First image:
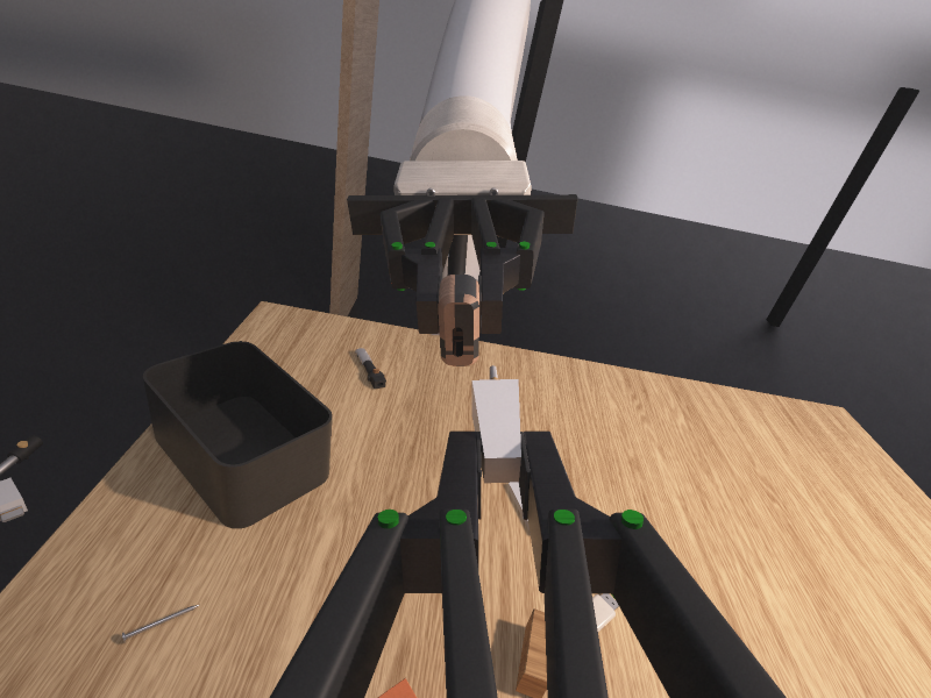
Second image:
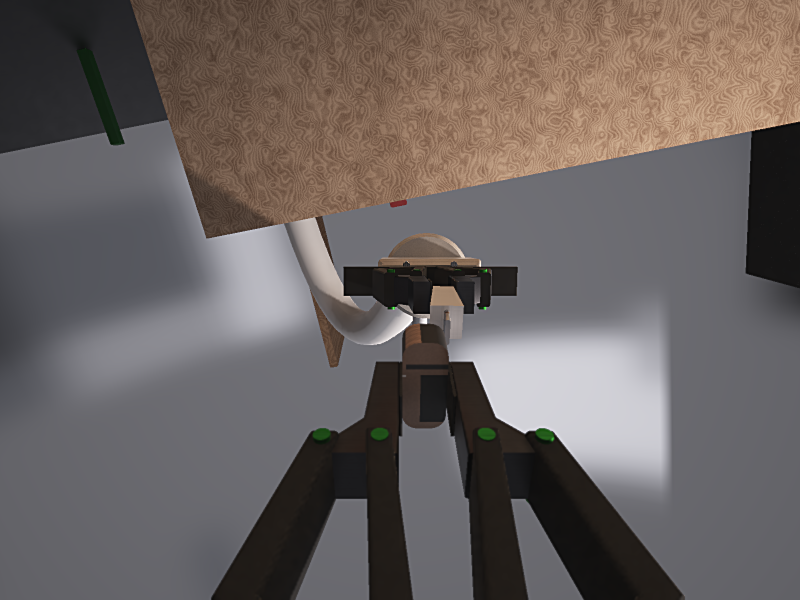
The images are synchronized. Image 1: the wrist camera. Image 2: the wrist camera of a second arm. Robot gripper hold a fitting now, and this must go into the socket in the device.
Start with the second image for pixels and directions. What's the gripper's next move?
Swing the fitting's rear end 2 deg to the left, pivoting on its leading end. Shift the fitting 11.8 mm to the left and 5.8 mm nearer to the camera. Then push it straight in.
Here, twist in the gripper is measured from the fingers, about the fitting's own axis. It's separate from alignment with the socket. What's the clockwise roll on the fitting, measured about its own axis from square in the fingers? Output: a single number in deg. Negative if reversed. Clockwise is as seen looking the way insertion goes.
0
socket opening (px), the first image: (457, 342)
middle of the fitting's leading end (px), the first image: (492, 378)
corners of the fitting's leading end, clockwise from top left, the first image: (489, 365), (496, 365), (495, 391), (488, 391)
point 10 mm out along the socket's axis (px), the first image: (457, 359)
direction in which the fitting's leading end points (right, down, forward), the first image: [-0.03, -0.64, 0.77]
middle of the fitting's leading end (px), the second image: (447, 332)
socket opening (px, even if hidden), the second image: (421, 355)
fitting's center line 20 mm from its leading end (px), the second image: (444, 312)
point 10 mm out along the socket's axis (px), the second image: (419, 342)
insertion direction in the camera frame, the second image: [0.00, 0.41, -0.91]
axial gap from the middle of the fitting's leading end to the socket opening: 24.9 mm
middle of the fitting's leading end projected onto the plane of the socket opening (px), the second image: (454, 363)
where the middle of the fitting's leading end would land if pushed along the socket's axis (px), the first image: (490, 334)
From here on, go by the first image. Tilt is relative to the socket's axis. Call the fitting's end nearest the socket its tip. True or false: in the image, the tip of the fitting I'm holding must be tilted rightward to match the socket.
True
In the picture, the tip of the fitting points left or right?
left
